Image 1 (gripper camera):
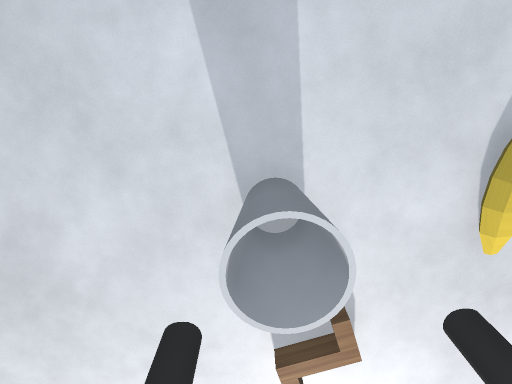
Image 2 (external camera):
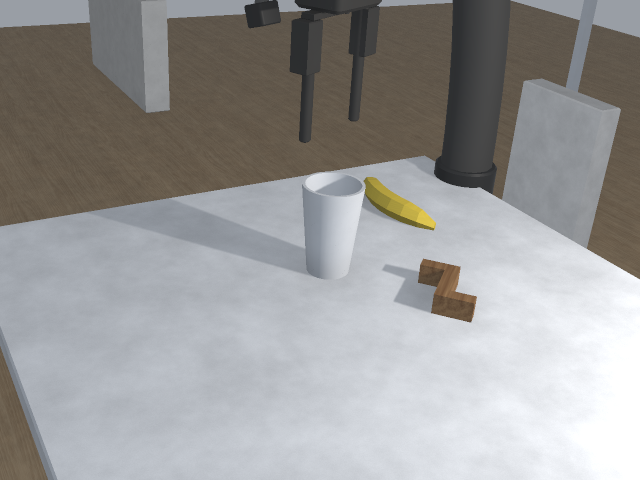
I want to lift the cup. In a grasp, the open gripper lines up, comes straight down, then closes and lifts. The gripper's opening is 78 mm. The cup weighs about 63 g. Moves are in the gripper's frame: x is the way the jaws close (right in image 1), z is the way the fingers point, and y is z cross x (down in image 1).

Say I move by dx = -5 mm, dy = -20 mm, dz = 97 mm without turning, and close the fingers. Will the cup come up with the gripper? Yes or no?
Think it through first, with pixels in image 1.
Open fingertips: [213, 191] and [347, 185]
Their height above the table: 63 mm
Way in: clear.
The fingers overlap it by 42 mm from their tips.
They meet a corner or a slope.
That's too steep for friction to hold.
Answer: No

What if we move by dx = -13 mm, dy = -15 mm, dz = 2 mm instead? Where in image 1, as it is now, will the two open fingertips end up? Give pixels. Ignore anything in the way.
[158, 291] and [401, 279]

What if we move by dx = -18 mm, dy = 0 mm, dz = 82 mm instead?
[192, 234] and [331, 227]

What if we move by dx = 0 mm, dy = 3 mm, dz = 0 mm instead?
[203, 340] and [439, 330]
